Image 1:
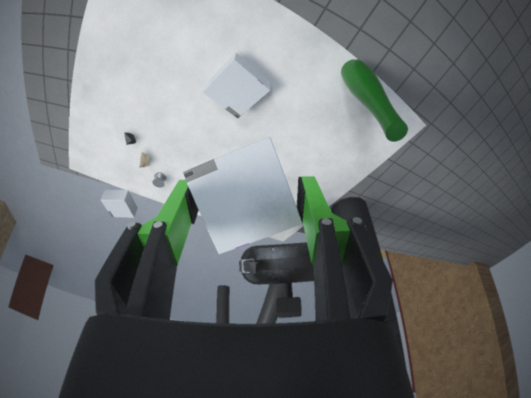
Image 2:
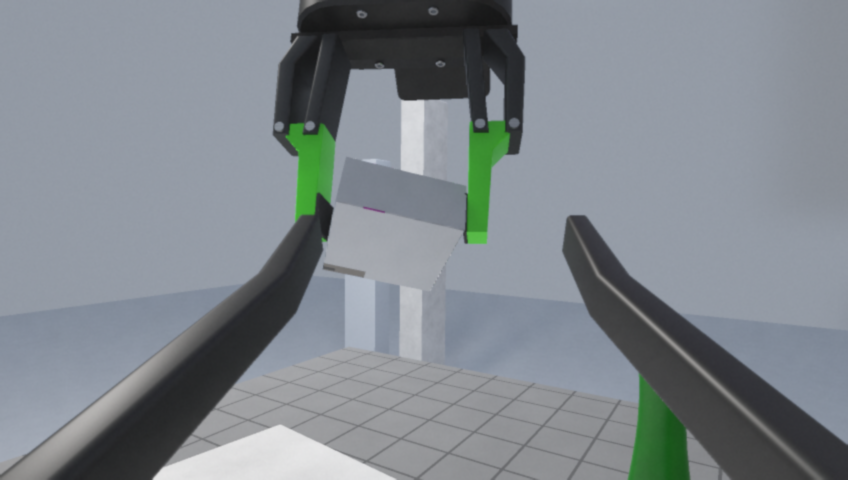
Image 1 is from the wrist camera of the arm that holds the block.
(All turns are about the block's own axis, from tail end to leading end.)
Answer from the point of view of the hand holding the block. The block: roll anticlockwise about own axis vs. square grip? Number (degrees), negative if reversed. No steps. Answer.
+20
